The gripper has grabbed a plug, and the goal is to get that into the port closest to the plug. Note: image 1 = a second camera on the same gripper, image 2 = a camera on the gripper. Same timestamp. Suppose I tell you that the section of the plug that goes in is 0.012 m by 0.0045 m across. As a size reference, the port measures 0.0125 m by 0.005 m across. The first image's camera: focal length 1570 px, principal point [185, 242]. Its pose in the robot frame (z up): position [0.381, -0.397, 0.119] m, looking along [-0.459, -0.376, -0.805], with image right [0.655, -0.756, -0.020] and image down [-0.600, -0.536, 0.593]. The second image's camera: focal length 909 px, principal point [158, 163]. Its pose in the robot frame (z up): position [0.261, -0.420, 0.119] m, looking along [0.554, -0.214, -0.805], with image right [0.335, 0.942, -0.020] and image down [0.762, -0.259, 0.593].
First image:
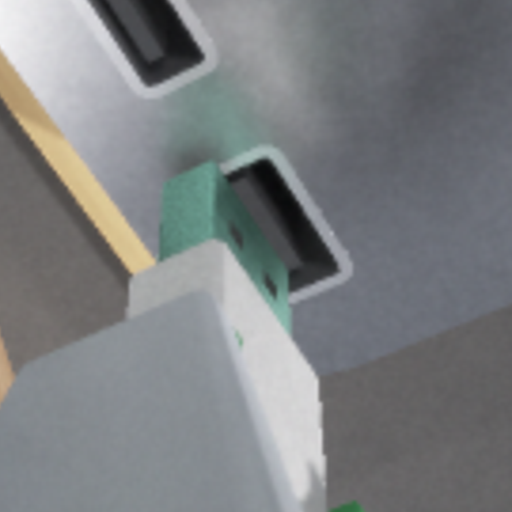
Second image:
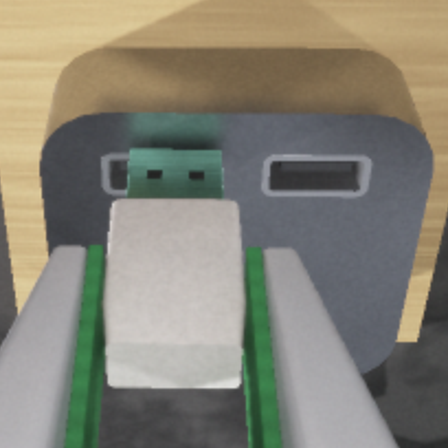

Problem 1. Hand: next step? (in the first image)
Shift the plug 0.0040 m right and 0.0010 m farther from the camera. Then push it straight in.
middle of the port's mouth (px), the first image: [277, 227]
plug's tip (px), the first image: [226, 227]
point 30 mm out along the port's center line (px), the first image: [290, 511]
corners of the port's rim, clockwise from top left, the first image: [209, 181], [268, 154], [343, 271], [286, 295]
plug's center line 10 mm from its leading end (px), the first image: [226, 309]
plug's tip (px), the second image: [175, 162]
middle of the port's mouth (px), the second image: [155, 174]
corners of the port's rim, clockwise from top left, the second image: [108, 159], [201, 160], [201, 189], [109, 189]
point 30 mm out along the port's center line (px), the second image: [149, 341]
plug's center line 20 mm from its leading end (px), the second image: [174, 266]
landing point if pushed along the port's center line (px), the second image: [175, 156]
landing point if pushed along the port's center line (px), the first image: [226, 217]
